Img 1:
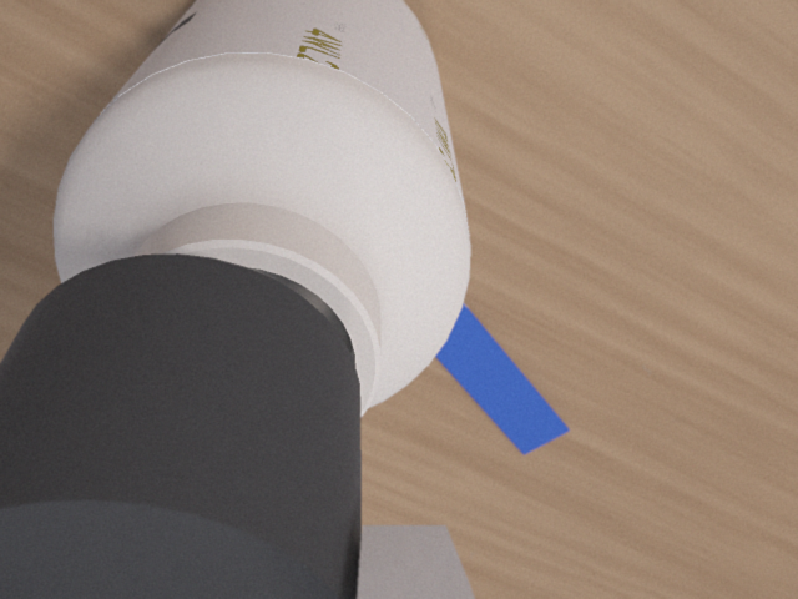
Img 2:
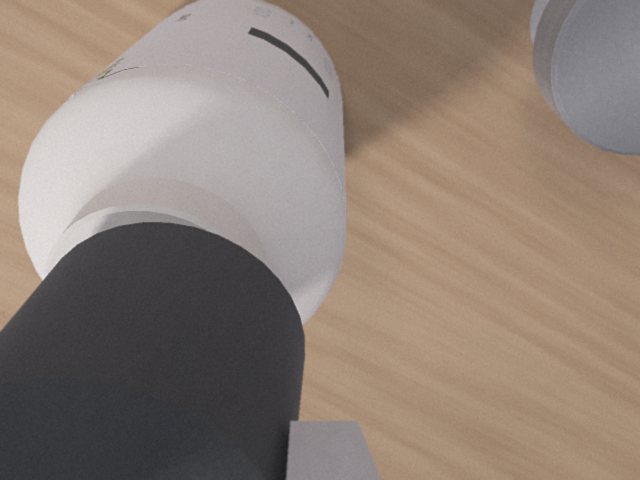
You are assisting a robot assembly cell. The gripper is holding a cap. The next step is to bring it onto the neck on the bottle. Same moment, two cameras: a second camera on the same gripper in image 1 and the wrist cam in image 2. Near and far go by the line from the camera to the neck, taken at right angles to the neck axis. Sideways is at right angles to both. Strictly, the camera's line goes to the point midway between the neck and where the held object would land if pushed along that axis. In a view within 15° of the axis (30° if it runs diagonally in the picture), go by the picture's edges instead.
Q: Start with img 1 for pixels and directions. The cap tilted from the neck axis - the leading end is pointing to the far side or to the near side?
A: near side
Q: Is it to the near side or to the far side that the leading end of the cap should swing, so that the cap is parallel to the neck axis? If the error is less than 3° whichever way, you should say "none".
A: none
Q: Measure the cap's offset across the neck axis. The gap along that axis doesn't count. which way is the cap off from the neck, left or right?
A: left
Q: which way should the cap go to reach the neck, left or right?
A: right
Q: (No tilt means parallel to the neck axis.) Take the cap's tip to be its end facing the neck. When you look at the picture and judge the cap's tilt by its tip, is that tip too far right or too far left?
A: The tip is too far left.
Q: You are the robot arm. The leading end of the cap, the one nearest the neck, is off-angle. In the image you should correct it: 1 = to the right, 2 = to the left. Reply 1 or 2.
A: 1
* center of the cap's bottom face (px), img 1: (190, 398)
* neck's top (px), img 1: (241, 365)
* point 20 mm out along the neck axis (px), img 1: (212, 487)
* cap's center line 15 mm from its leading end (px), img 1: (164, 502)
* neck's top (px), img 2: (152, 305)
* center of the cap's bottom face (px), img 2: (172, 341)
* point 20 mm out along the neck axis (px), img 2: (113, 398)
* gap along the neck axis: 7.3 mm
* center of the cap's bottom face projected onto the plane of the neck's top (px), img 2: (182, 311)
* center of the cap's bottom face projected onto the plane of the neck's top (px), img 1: (202, 358)
